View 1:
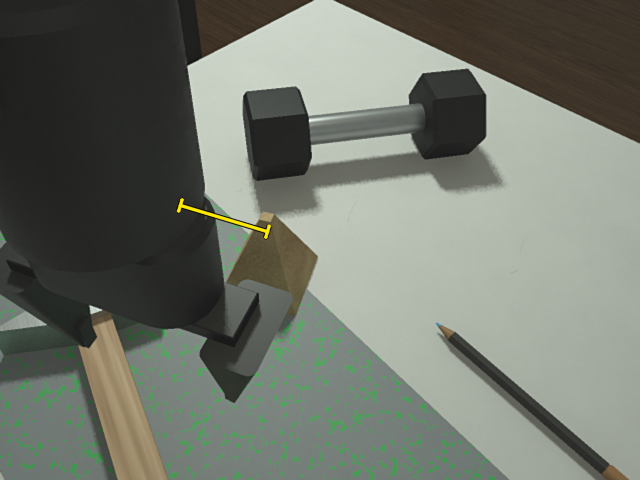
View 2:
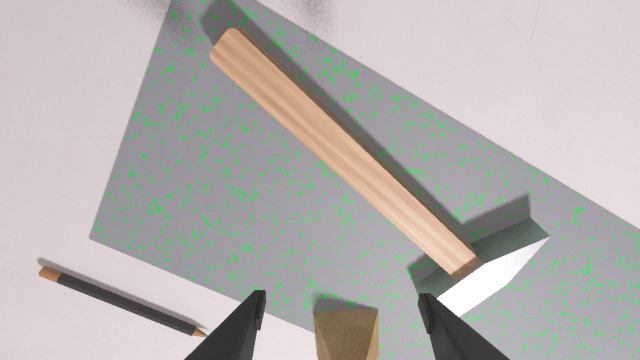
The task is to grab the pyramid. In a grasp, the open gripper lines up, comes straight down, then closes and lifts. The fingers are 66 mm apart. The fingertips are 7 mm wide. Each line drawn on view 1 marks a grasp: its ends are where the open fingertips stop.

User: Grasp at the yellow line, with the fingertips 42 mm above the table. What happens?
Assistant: A finger hits the pyramid on the way in.
